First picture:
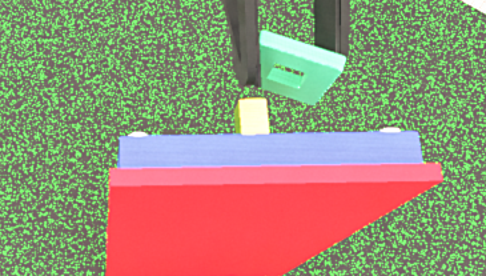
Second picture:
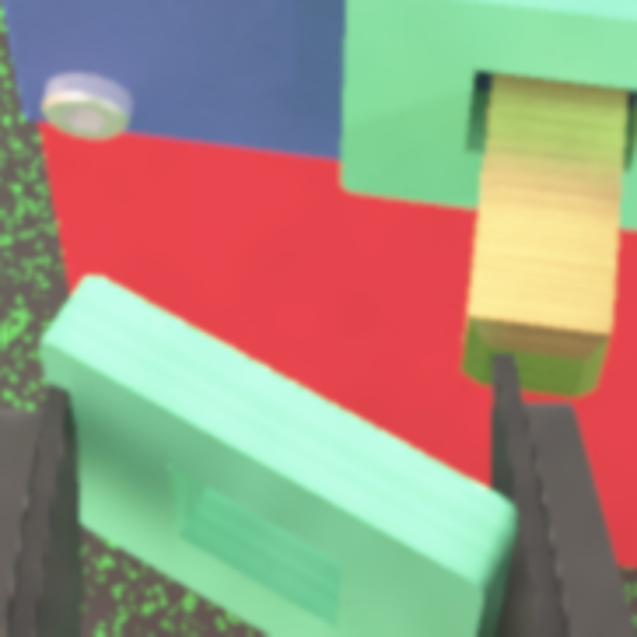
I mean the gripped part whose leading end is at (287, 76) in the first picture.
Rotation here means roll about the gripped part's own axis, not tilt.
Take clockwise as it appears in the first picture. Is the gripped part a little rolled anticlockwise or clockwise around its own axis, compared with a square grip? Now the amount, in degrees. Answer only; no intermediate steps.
Anticlockwise, 1°
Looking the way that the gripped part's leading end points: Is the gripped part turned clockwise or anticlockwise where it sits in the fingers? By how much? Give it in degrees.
Clockwise, 1°
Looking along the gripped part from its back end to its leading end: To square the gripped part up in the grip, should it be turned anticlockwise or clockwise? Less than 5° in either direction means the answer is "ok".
ok
